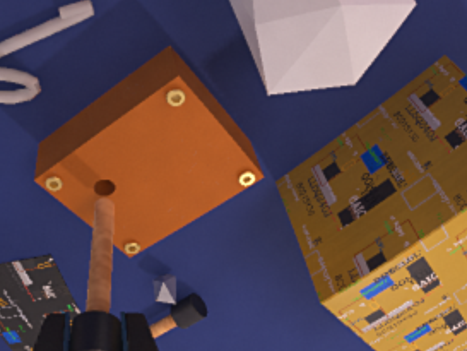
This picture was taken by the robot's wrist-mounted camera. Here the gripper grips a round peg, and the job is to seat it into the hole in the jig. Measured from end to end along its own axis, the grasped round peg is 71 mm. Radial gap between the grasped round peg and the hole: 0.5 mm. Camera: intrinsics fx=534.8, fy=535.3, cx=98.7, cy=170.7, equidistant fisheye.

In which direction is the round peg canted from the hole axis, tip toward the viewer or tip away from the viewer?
Away
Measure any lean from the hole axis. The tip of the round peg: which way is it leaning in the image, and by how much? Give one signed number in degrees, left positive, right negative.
-3°
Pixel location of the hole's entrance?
x=104, y=187
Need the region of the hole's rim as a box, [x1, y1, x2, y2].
[93, 179, 115, 196]
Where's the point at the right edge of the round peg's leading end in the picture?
x=114, y=205
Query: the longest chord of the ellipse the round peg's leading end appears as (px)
19 px
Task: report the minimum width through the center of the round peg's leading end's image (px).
15 px
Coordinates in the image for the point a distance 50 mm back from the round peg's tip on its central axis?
x=97, y=308
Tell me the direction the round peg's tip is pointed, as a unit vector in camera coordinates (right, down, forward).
[0.05, -0.60, 0.80]
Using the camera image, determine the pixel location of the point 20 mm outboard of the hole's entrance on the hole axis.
x=105, y=223
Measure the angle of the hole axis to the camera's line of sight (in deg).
40°
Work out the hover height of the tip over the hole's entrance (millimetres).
7.3 mm
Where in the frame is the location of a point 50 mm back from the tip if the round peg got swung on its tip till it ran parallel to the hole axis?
x=107, y=311
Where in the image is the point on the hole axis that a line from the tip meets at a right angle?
x=104, y=200
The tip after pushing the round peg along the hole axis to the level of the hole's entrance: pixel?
x=104, y=192
